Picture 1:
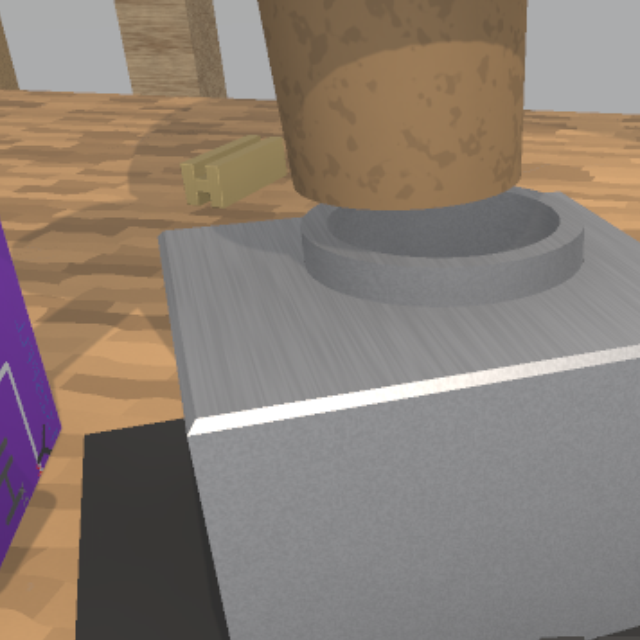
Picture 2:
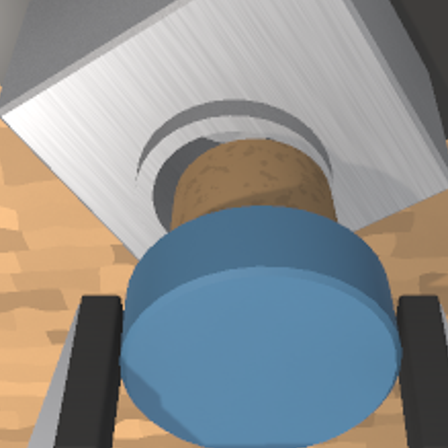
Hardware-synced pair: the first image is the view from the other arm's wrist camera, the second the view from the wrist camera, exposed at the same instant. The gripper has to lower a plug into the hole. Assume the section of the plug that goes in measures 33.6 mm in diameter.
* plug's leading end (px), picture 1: (408,176)
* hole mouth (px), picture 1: (444,218)
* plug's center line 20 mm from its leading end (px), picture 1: (396,19)
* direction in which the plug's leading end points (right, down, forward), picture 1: [0.01, 0.86, 0.52]
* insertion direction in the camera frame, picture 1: [-0.01, 0.86, 0.51]
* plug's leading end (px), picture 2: (253,204)
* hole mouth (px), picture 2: (234,200)
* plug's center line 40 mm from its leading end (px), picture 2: (260,354)
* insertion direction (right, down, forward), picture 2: [-0.01, -0.73, 0.68]
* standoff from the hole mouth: 7.0 mm
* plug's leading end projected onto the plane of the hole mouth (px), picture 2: (252,182)
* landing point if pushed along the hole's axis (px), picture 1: (411,226)
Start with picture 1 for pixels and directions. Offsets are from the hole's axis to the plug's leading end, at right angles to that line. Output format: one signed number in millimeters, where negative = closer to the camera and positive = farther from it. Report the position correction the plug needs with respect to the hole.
3.4
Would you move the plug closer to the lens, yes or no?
No
